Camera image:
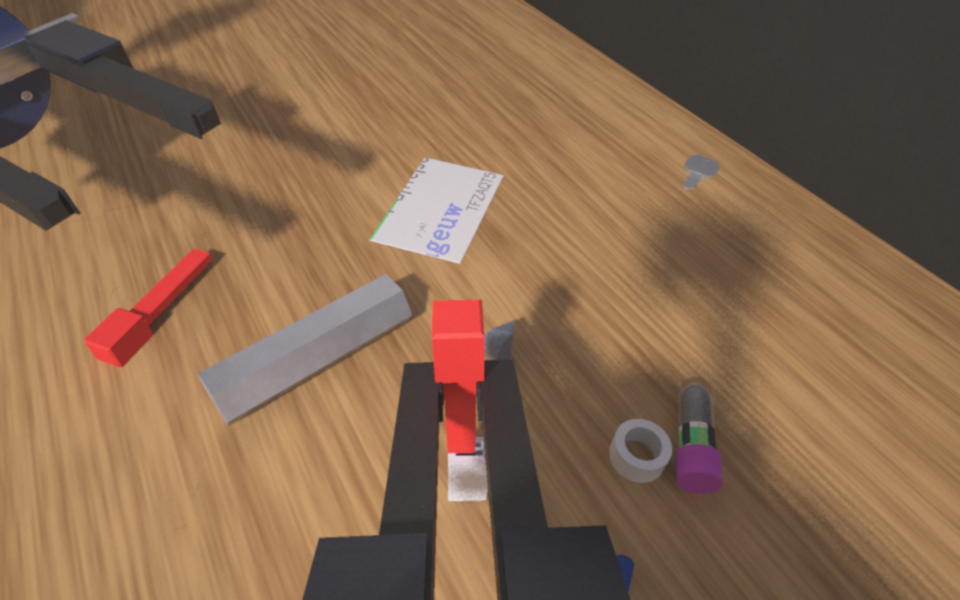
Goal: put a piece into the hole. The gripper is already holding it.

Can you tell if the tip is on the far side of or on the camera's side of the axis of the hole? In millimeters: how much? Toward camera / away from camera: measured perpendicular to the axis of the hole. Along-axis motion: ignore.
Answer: Far side, 0.4 mm
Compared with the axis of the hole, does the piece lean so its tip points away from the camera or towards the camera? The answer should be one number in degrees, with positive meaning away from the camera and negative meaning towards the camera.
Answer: -0.8
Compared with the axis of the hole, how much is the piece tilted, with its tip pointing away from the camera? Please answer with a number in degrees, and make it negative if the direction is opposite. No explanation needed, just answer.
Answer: -0.8
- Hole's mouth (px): (469, 449)
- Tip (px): (461, 447)
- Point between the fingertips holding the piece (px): (459, 373)
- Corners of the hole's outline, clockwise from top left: (455, 443), (483, 442), (484, 455), (455, 456)
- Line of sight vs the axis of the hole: 28.2°
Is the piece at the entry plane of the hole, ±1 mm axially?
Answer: Yes
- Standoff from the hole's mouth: 0.4 mm
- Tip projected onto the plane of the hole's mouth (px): (461, 447)
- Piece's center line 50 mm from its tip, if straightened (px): (465, 365)
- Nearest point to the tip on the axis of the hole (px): (469, 448)
